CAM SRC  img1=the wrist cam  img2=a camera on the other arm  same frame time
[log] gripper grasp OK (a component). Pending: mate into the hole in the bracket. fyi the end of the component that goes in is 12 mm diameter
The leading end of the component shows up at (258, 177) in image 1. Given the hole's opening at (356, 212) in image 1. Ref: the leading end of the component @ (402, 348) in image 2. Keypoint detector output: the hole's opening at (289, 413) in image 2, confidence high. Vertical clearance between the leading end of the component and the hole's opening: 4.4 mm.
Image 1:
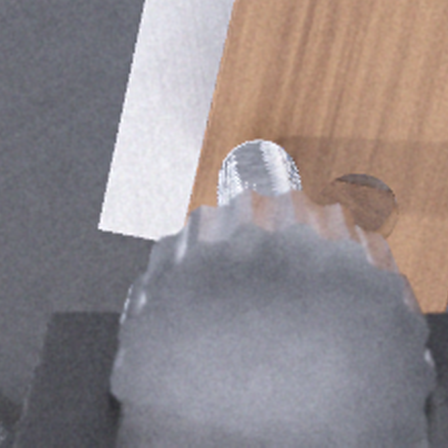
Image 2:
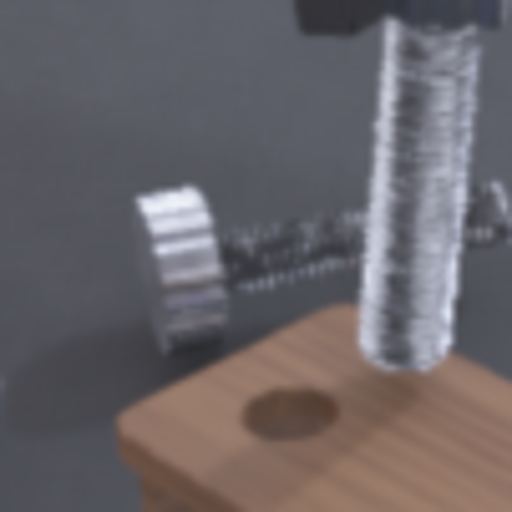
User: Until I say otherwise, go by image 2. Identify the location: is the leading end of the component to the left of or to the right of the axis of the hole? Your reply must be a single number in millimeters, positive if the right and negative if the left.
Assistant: 15.5
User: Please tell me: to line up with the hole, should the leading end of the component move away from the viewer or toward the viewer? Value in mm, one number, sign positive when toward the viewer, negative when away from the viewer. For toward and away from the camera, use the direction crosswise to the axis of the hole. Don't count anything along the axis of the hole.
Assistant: 7.2
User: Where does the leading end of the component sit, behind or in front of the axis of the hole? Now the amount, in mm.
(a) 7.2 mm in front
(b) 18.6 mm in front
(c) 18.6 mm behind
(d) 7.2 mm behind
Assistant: d
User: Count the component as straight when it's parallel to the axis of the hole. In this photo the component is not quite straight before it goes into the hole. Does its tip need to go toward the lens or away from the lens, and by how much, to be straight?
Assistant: Toward the lens, 6.0°
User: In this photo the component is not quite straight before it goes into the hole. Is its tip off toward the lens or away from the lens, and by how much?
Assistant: Away from the lens, 6.0°
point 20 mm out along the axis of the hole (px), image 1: (370, 278)
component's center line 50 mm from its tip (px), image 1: (268, 307)
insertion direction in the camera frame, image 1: [-0.02, -0.22, 0.97]
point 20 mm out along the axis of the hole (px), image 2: (279, 281)
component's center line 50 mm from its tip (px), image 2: (435, 19)
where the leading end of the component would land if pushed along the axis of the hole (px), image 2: (404, 376)
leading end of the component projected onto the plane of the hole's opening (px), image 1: (258, 165)
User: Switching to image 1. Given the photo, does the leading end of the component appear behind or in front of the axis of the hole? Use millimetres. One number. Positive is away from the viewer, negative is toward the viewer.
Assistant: -9.8
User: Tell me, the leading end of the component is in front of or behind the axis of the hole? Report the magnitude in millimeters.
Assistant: in front, 9.8 mm
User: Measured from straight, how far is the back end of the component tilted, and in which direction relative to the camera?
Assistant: 8.7°, toward the camera
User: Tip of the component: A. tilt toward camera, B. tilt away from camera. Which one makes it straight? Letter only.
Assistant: A
